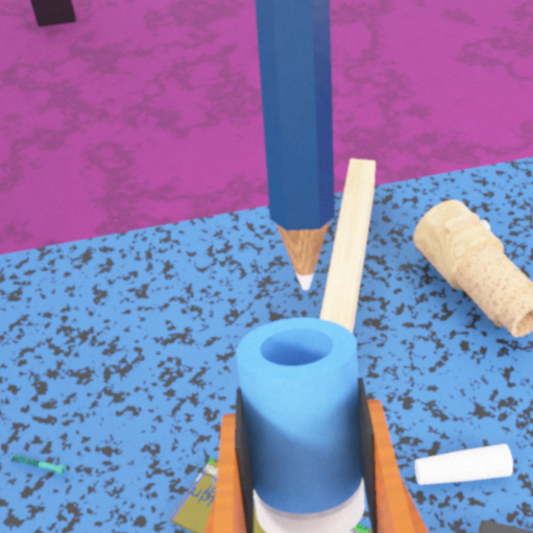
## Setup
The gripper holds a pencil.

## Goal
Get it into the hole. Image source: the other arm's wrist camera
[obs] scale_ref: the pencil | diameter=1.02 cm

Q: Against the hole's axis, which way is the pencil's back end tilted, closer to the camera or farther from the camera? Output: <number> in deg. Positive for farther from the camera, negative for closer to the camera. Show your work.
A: If it were straight, the pencil would be seen about 64° from end-on
It's seen about 60° from end-on
Its back end leans 64 - 60 = 4° closer to the camera, so its leading end points farther from the camera
=> -4
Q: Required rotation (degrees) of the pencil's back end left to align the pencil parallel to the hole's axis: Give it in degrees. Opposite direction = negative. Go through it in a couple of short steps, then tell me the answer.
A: Leading end at (305, 288)
30 mm back along its center line: (297, 109)
If it were straight, that would be at (291, 106)
The difference has a component of 5.5 px right
At about 6.83 px/mm, that's 5.5 / 6.83 = 0.8 mm
Its back end leans asin(0.8 / 30) = 2° that way, so its leading end points left
=> 2
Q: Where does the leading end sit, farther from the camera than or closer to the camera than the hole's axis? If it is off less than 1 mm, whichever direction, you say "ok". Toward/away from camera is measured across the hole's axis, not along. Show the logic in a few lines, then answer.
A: Leading end at (305, 288), hole at (296, 346)
Gap along the axis ≈ 10.5 mm
Pushed straight in, it lands at (310, 343)
Its miss has a component of 2.1 px farther from the camera
Scale that way ≈ 2.98 px/mm
Offset = 2.1 / 2.98 = 0.7 mm
=> ok
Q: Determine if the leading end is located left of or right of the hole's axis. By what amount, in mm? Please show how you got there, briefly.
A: Leading end at (305, 288), hole at (296, 346)
Gap along the axis ≈ 10.5 mm
Pushed straight in, it lands at (310, 343)
Its miss has a component of 13.6 px right
Scale that way ≈ 5.91 px/mm
Offset = 13.6 / 5.91 = 2.3 mm
=> 2.3 mm right
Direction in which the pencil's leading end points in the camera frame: [0.00, 0.86, 0.51]
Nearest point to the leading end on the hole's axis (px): (291, 291)
